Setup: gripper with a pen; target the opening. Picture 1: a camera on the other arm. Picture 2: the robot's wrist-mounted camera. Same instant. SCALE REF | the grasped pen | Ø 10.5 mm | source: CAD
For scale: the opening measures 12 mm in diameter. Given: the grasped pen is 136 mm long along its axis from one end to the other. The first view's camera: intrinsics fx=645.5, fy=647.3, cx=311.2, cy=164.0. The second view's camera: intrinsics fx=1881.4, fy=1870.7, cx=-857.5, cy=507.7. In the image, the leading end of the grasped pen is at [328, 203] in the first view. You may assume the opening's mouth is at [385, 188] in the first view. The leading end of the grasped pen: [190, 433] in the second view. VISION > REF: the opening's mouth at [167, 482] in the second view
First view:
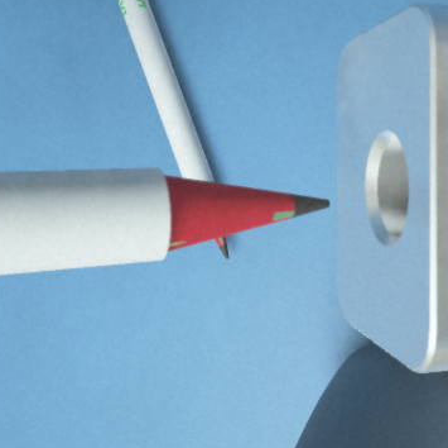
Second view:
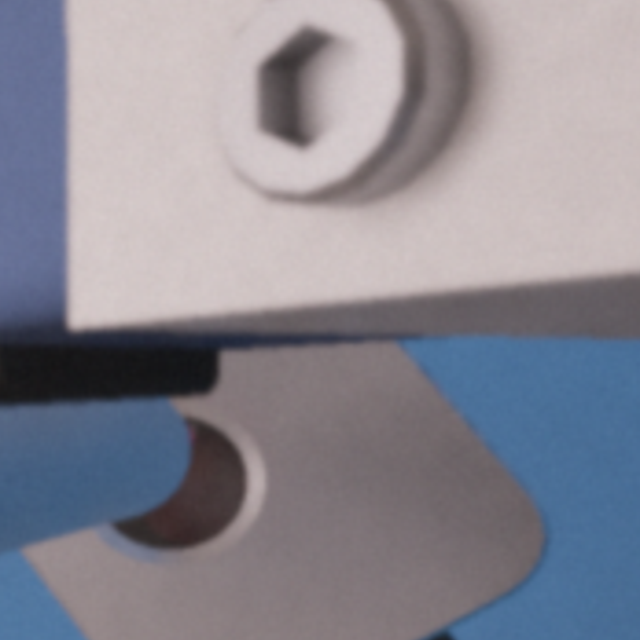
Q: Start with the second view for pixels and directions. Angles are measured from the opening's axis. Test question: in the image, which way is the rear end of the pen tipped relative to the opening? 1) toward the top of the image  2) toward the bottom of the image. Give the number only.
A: 2
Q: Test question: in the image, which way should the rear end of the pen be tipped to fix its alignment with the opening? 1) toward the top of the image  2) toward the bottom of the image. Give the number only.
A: 1
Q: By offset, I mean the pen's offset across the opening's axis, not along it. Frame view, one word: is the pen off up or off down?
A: up
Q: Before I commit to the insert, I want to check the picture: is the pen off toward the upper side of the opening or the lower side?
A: It's off toward the upper side in the picture.
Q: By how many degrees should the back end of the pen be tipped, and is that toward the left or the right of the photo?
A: 10°, toward the right.
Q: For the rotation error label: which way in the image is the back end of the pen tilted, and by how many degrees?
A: Left, 10°
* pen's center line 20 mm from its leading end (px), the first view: [174, 212]
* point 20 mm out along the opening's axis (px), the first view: [226, 190]
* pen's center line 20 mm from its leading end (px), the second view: [119, 447]
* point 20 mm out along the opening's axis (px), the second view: [146, 477]
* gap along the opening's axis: 6.3 mm
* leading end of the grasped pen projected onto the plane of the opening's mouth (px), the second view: [195, 436]
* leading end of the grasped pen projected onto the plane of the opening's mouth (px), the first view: [374, 202]
